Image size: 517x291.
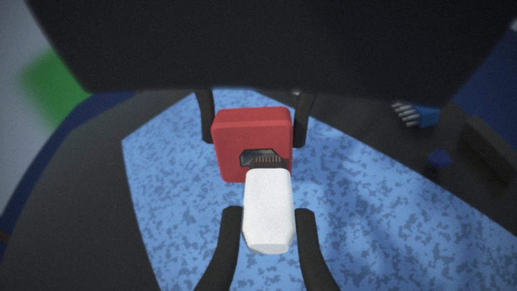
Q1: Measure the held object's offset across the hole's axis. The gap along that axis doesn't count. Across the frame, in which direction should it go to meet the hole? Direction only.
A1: left

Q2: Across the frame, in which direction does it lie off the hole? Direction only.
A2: right

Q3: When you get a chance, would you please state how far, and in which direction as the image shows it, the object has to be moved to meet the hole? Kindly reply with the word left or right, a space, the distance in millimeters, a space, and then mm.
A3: left 4.7 mm
